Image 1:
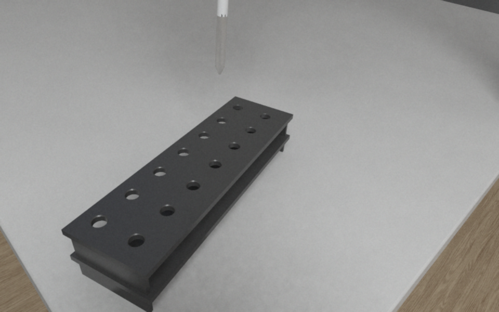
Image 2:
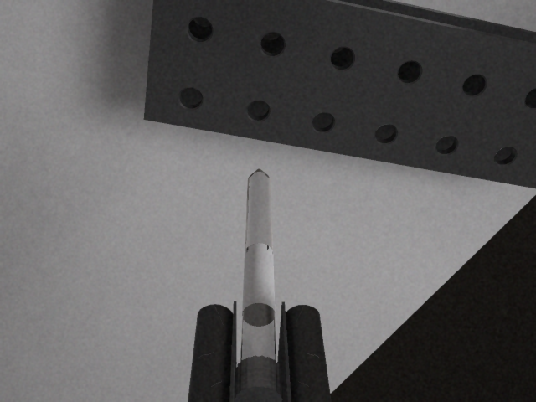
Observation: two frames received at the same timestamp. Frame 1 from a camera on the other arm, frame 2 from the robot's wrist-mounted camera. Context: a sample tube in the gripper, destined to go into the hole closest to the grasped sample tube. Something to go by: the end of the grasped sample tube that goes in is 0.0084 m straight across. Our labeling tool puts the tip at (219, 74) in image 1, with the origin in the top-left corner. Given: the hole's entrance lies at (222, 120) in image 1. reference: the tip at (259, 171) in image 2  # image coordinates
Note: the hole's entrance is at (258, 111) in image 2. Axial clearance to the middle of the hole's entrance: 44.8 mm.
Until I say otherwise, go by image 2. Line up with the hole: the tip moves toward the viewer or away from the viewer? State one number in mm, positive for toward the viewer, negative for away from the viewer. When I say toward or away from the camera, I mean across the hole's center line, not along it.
4

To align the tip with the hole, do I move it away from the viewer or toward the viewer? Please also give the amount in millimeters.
4 mm toward

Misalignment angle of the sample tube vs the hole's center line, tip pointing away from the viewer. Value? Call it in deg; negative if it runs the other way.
1

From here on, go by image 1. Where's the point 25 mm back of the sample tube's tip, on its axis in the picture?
(220, 45)

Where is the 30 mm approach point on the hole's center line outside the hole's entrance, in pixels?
(223, 90)

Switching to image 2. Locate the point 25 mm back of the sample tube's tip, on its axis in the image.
(259, 209)

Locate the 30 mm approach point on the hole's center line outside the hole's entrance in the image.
(258, 143)

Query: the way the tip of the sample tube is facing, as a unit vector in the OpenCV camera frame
[-0.01, -0.56, 0.83]

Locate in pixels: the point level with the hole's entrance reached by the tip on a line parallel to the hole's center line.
(258, 118)

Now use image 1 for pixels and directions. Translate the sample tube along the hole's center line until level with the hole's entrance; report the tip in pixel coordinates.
(218, 119)

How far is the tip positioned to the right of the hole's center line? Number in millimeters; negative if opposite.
-3
